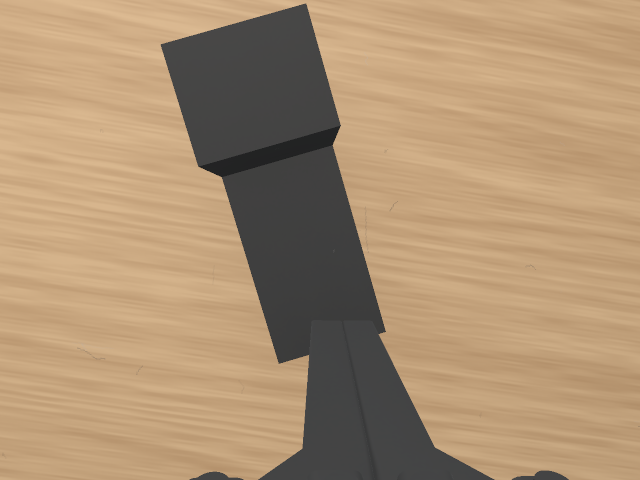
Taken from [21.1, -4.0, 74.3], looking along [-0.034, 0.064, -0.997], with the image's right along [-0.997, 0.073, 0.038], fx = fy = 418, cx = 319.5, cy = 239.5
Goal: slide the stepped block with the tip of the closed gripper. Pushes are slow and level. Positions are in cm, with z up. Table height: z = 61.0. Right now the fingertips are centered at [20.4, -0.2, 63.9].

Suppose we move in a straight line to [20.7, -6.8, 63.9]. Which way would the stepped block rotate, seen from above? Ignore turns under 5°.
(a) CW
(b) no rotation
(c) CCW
c

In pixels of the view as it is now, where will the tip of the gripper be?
[310, 95]

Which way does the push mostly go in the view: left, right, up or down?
up

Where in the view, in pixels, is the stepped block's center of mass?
[283, 180]

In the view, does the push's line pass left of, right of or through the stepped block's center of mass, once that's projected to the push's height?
Right of it

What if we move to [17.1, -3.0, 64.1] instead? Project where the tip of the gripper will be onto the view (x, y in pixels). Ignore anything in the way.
[467, 239]

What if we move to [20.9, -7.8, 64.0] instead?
[299, 54]

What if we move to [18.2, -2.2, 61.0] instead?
[398, 261]

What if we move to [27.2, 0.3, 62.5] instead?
[100, 382]

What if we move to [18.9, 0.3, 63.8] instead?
[401, 372]

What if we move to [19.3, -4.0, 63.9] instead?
[375, 207]
